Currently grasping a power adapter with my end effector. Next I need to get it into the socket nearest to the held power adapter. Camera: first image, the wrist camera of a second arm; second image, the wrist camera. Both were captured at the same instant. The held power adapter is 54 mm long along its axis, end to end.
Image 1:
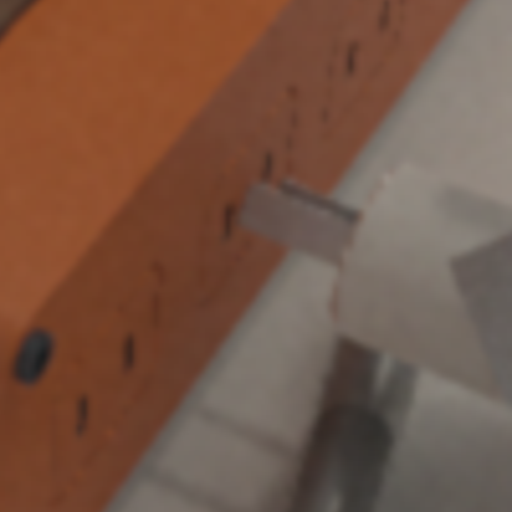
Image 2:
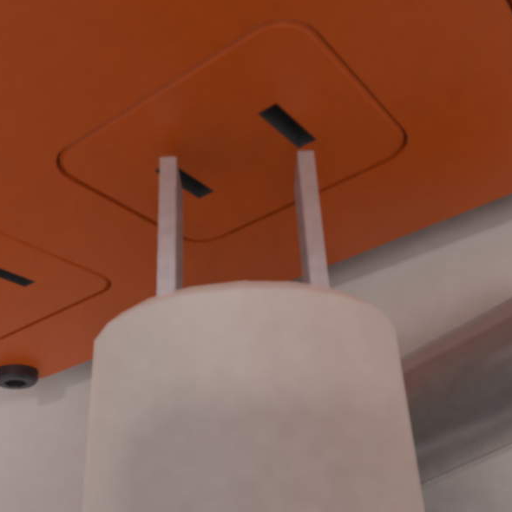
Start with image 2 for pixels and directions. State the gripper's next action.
Tilt the power adapter's rear end 2 degrees right, pivoting on its tip. Turn it 36 degrees counterclockwise, as seen from its rear end. Then slide it straight in.
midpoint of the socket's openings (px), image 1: (248, 195)
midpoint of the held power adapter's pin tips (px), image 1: (259, 200)
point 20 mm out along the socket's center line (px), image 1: (375, 246)
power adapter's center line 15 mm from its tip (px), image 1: (353, 240)
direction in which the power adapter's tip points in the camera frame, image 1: [-0.85, -0.34, 0.40]
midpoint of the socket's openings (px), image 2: (234, 155)
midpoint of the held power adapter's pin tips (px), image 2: (237, 170)
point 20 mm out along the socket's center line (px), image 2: (251, 347)
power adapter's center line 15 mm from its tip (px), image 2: (244, 314)
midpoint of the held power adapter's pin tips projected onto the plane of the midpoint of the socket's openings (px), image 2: (236, 155)
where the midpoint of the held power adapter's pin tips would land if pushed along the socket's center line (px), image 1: (248, 196)
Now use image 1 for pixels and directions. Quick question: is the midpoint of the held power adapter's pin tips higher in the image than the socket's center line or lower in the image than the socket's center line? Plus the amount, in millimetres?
0.1 mm lower
